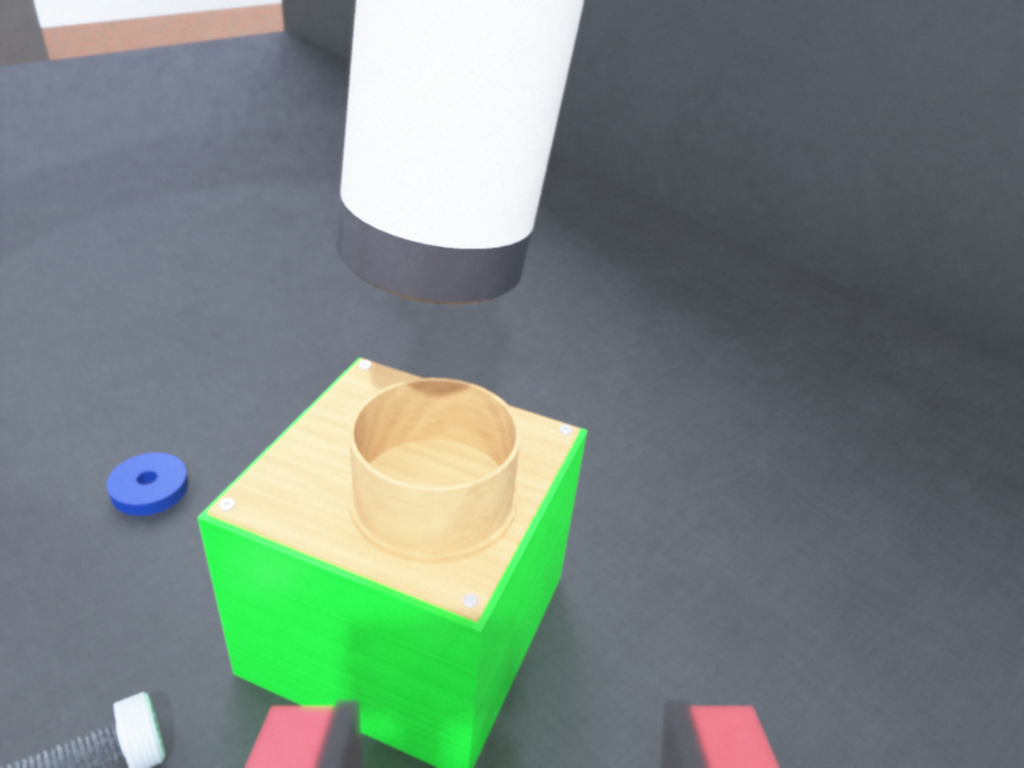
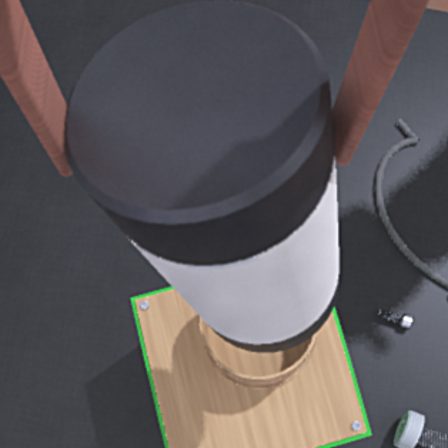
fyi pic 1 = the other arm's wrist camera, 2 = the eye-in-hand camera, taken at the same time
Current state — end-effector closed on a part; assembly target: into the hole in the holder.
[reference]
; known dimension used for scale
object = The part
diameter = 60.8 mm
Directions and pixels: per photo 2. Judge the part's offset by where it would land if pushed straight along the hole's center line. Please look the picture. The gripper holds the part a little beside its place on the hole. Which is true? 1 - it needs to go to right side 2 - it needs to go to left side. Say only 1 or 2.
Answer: 2

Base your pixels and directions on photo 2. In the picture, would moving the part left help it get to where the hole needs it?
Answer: Yes

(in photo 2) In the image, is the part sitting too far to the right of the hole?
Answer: Yes

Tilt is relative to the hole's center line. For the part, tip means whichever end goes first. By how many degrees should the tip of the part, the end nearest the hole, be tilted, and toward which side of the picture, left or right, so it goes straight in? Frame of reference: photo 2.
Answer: 7° to the left

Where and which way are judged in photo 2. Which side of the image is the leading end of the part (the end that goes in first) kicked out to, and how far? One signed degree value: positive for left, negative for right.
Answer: -7°

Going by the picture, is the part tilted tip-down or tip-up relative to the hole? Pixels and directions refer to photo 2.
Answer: tip-down
